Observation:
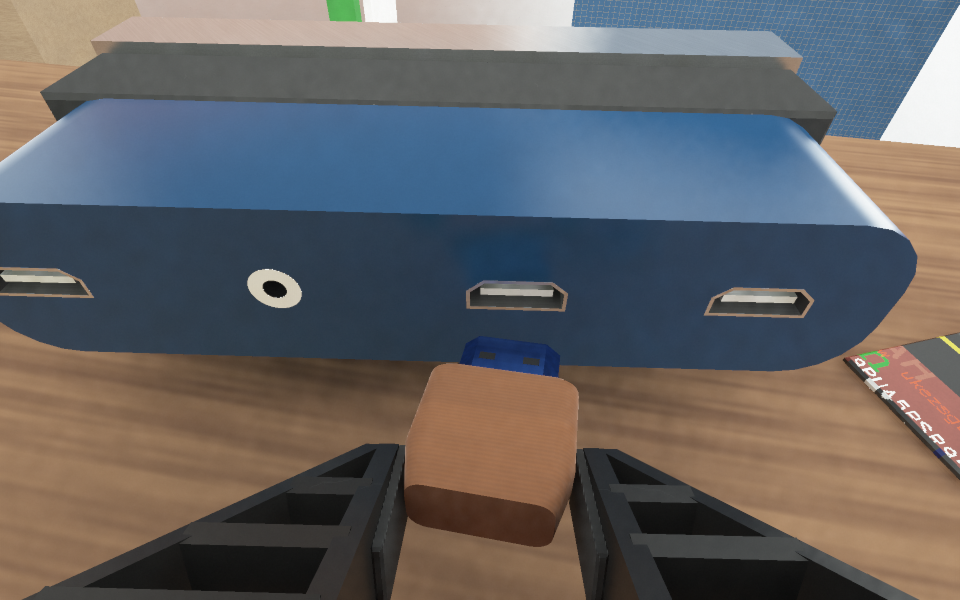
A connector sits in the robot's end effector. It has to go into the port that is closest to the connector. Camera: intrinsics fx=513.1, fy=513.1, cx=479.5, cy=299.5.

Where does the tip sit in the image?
(512, 350)

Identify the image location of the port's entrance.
(516, 295)

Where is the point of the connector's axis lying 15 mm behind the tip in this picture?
(496, 429)

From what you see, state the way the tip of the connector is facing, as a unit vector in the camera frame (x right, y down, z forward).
[0.19, -0.58, 0.80]

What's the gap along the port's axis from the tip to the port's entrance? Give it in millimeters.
7.5 mm

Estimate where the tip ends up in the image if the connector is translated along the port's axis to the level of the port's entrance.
(511, 314)

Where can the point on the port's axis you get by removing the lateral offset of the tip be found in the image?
(518, 332)

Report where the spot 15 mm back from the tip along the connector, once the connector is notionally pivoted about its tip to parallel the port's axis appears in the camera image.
(514, 440)

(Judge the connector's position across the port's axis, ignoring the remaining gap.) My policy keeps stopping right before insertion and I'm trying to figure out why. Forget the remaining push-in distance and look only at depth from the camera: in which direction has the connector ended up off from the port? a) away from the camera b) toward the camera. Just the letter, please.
a

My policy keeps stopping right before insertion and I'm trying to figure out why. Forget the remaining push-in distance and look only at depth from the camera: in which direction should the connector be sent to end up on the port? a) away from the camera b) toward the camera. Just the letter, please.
b

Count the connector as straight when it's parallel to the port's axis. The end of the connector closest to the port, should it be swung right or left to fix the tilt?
It should be swung left.

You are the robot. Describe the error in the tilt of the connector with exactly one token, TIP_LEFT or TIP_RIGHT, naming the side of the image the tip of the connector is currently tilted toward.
TIP_RIGHT

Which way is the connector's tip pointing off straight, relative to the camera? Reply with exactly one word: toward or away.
away

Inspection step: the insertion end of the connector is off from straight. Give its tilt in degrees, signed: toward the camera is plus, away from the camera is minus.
-9°

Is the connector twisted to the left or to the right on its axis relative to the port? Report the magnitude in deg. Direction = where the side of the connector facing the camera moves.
1° left
